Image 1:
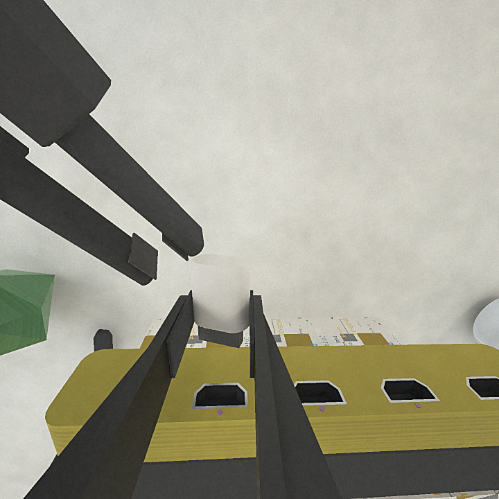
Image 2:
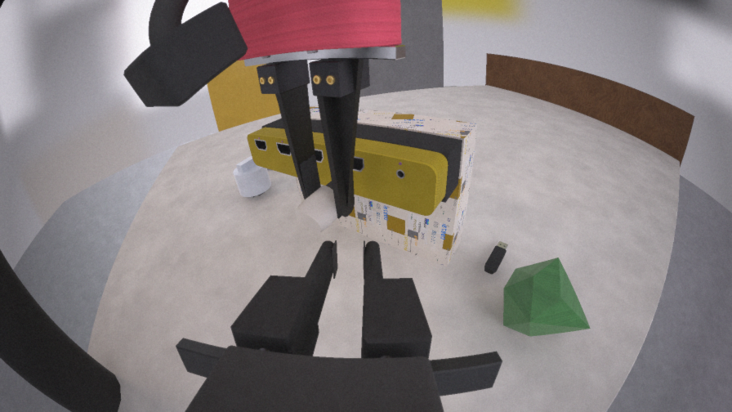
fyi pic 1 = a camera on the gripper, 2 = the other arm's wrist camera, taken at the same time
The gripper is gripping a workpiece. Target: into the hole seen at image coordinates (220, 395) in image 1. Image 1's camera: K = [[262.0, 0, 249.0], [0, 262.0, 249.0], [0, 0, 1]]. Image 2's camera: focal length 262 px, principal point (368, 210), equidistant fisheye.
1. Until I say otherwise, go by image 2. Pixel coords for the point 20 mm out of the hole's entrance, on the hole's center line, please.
(334, 174)
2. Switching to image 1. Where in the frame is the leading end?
(222, 338)
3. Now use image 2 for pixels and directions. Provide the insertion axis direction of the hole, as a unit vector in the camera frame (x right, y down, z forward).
[0.56, -0.51, 0.65]
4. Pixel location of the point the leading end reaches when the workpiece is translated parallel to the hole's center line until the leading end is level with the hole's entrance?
(354, 181)
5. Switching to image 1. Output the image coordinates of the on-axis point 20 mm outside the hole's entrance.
(220, 356)
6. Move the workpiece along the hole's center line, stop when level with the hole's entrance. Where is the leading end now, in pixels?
(222, 365)
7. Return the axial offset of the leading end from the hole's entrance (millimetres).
15.6 mm
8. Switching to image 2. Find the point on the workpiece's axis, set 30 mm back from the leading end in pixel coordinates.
(314, 215)
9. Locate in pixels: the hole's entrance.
(352, 163)
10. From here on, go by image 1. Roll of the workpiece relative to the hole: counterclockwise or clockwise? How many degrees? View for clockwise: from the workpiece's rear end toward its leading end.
Clockwise, 21 deg
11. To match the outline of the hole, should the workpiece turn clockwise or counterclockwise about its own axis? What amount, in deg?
Counterclockwise, 21 deg
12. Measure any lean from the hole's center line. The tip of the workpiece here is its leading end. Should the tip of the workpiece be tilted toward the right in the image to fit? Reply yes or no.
no
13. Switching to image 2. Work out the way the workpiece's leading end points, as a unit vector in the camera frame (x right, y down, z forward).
[0.52, -0.56, 0.64]
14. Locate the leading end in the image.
(341, 191)
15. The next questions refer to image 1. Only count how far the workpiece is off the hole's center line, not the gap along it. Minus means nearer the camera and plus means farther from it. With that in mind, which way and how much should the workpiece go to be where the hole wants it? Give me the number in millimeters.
-15.7 mm
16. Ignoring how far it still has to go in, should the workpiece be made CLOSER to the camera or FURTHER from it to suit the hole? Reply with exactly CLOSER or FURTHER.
CLOSER
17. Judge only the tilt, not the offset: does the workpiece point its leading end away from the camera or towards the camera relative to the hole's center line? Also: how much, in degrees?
Towards, 3 deg
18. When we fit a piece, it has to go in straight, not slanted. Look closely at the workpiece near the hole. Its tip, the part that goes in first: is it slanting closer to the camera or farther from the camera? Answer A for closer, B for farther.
A
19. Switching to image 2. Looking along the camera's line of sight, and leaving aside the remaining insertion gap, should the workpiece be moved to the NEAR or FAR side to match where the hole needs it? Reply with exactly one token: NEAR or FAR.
NEAR
